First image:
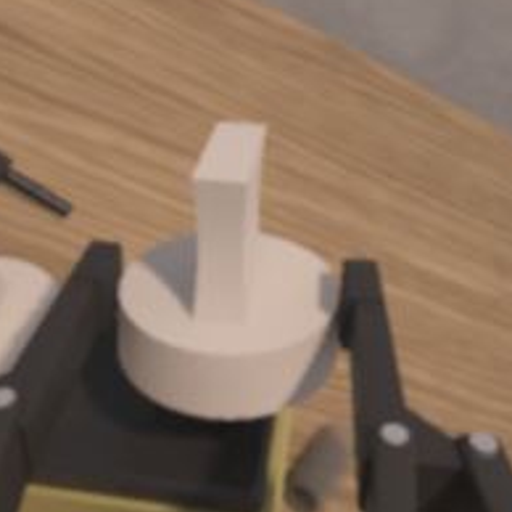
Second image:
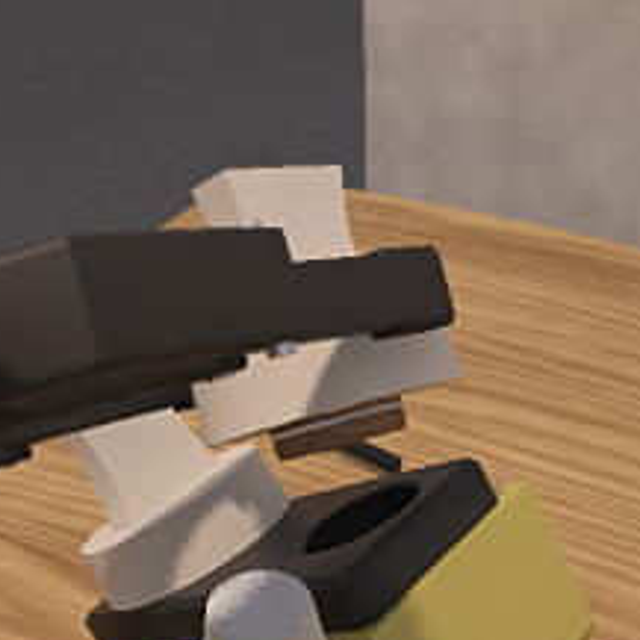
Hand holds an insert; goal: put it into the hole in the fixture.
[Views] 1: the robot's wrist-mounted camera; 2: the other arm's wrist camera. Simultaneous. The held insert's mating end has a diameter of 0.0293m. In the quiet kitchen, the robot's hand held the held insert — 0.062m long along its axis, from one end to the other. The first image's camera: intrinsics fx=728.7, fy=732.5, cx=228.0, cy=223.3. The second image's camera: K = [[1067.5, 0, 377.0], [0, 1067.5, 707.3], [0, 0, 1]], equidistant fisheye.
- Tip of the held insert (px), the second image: (343, 445)

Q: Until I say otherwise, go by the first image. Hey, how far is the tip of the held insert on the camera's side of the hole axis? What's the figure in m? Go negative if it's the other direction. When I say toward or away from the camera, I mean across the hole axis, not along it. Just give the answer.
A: 0.003

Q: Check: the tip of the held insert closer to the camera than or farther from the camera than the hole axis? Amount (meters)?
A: Closer, 0.003 m

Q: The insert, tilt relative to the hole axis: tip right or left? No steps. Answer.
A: Left

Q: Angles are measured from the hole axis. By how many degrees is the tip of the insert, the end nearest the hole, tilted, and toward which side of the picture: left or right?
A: 6° to the left
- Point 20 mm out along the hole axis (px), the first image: (198, 350)

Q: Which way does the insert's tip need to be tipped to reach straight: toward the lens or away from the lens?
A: Away from the lens, by 16°.
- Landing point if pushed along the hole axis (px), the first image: (231, 396)

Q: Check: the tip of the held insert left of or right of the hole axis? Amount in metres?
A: Right, 0.008 m

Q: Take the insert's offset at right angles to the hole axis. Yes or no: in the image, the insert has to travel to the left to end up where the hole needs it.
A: Yes
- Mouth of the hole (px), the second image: (359, 515)
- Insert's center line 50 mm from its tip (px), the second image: (282, 227)
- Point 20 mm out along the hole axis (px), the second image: (317, 440)
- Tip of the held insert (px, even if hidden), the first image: (227, 362)
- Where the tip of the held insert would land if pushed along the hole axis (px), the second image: (380, 513)
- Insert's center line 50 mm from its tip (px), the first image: (230, 196)
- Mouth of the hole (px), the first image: (204, 390)

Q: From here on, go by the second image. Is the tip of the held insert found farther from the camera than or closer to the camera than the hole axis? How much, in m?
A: Closer, 0.007 m
